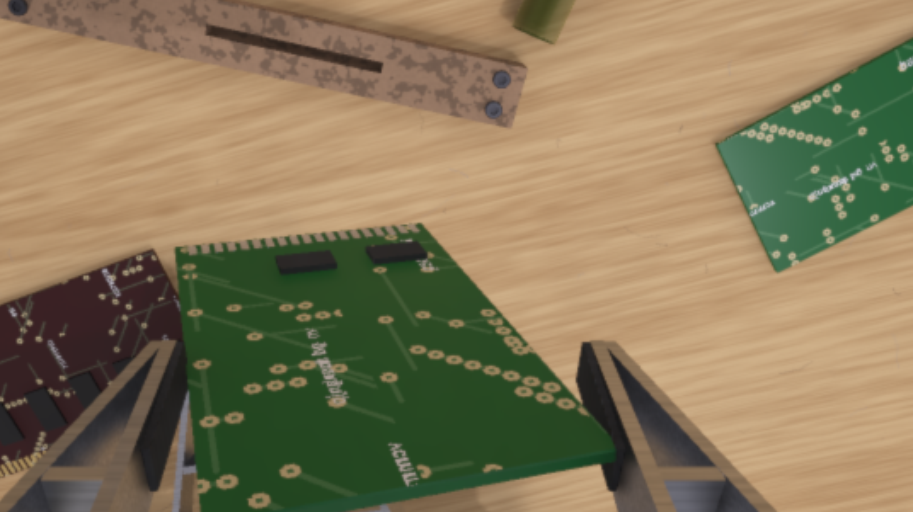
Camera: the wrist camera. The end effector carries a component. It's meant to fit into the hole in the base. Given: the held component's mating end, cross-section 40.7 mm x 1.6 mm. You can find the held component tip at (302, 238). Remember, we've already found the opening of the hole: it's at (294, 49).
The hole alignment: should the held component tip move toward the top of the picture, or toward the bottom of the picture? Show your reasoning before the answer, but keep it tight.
Tip at (302, 238), hole at (294, 49)
Gap along the axis ≈ 68.5 mm
Pushed straight in, it lands at (330, 135)
Its miss has a component of 86.4 px toward the bottom of the picture
Scale that way ≈ 4.19 px/mm
Offset = 86.4 / 4.19 = 20.6 mm
Answer: up
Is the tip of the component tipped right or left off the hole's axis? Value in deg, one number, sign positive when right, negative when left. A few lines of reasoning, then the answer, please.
Tip at (302, 238)
50 mm back along its center line: (383, 405)
If it were straight, that would be at (256, 409)
The difference has a component of 125.6 px right
At about 9.27 px/mm, that's 125.6 / 9.27 = 13.5 mm
Its back end leans asin(13.5 / 50) = 16° that way, so its tip points left
Answer: -16
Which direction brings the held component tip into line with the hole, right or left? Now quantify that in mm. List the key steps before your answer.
Tip at (302, 238), hole at (294, 49)
Gap along the axis ≈ 68.5 mm
Pushed straight in, it lands at (330, 135)
Its miss has a component of 32.6 px right
Scale that way ≈ 4.21 px/mm
Offset = 32.6 / 4.21 = 7.7 mm
Answer: left, 7.7 mm
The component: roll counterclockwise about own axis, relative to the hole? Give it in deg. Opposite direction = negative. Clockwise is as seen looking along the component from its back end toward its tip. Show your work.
Across its tip, its midline runs from (175, 251) to (419, 226)
Matched to the hole, that would run from (176, 225) to (416, 250)
So it's rolled about 12° counterclockwise
Answer: +12
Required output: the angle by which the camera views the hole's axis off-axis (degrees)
10°
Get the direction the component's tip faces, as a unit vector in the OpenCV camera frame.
[-0.27, -0.36, 0.90]
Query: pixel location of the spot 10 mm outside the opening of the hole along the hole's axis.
(289, 55)
